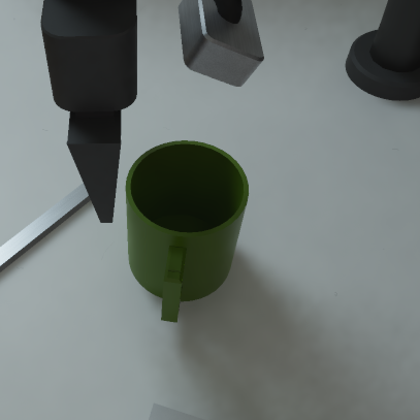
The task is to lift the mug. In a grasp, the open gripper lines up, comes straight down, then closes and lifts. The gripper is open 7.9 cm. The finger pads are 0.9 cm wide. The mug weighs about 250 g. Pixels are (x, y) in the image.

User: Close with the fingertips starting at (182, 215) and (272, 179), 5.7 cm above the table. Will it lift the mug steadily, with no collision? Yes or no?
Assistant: Yes
